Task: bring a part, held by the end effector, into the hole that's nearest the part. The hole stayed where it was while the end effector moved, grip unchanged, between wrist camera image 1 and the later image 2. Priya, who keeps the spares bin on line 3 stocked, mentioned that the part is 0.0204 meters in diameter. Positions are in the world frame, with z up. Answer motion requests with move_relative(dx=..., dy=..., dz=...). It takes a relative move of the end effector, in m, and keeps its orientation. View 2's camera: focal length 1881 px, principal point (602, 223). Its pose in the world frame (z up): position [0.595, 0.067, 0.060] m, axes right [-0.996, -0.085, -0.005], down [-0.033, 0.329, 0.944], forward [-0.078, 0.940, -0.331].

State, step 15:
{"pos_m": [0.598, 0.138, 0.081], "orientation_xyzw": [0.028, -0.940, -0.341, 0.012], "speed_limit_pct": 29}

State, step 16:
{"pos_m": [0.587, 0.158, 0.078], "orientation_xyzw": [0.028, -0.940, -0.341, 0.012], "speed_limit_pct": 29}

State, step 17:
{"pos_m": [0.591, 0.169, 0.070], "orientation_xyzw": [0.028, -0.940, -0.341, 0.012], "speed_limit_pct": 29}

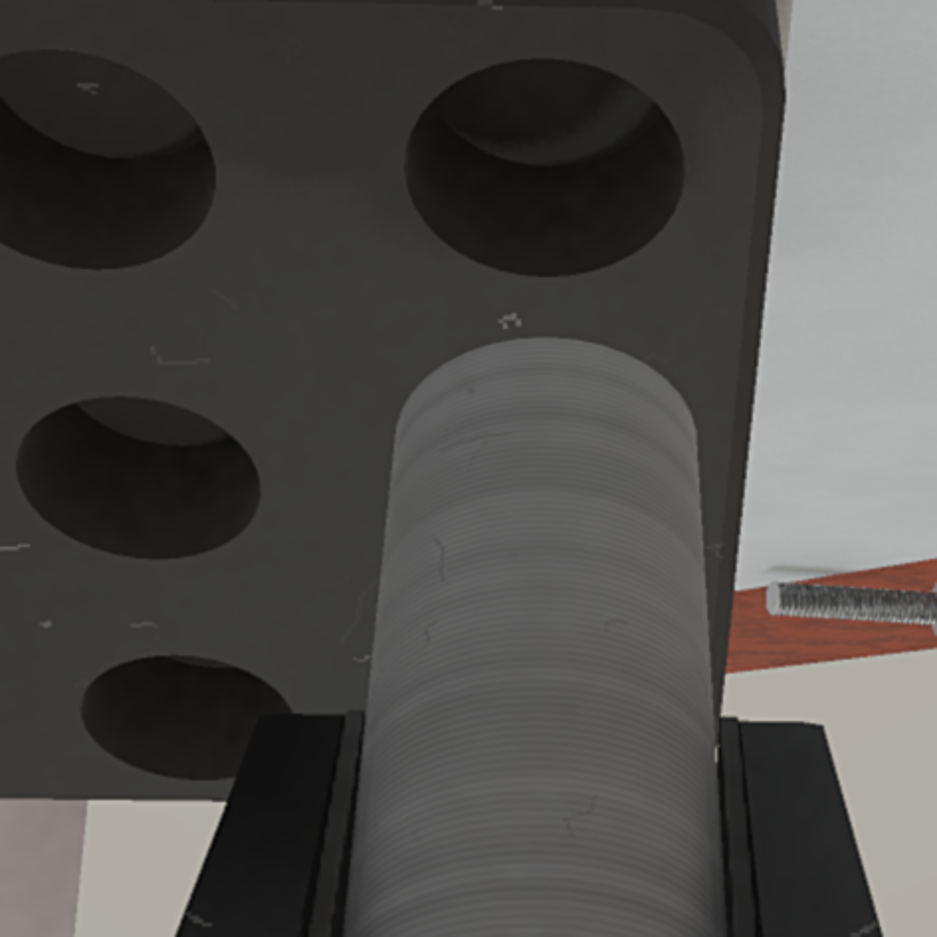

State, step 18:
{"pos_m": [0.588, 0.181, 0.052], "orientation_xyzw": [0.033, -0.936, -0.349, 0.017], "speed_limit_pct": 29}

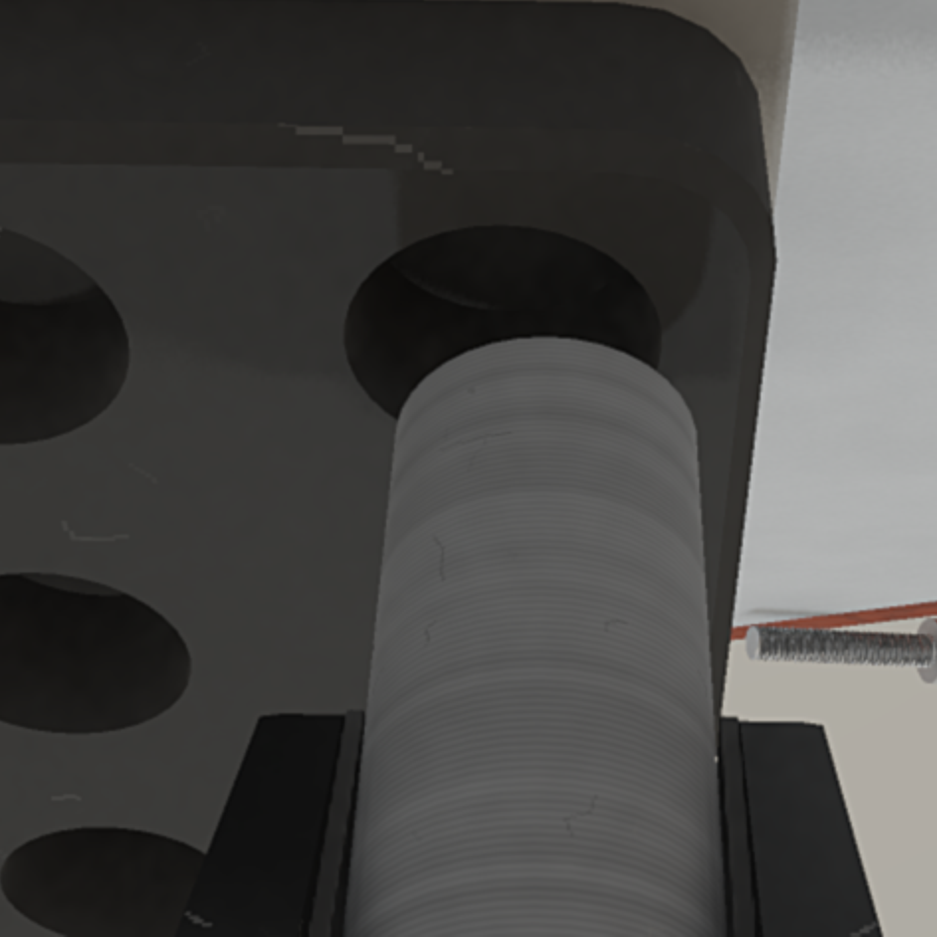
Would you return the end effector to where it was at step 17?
move_relative(dx=0.003, dy=-0.012, dz=0.018)
